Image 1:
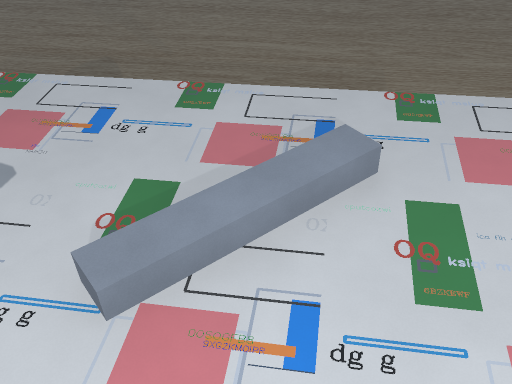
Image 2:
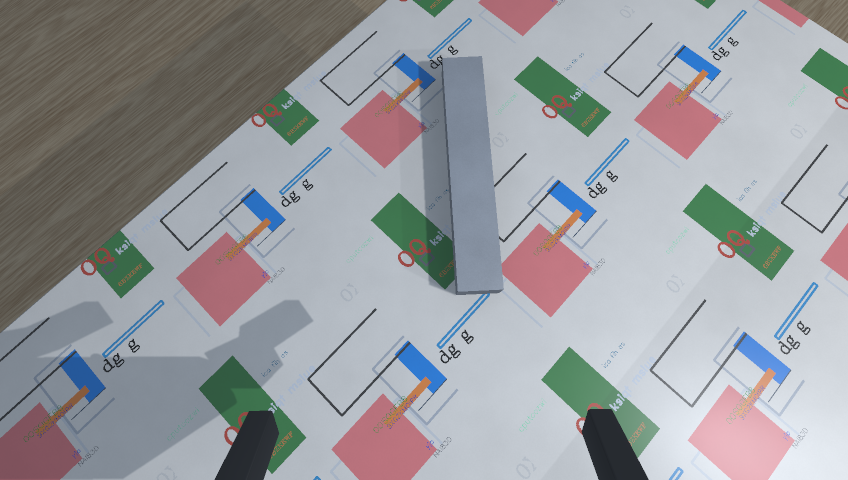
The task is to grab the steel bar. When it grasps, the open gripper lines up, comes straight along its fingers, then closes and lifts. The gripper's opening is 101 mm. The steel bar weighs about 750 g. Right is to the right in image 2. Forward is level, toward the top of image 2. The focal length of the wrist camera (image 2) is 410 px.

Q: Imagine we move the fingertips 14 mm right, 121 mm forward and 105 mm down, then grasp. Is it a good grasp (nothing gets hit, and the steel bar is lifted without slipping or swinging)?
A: No.
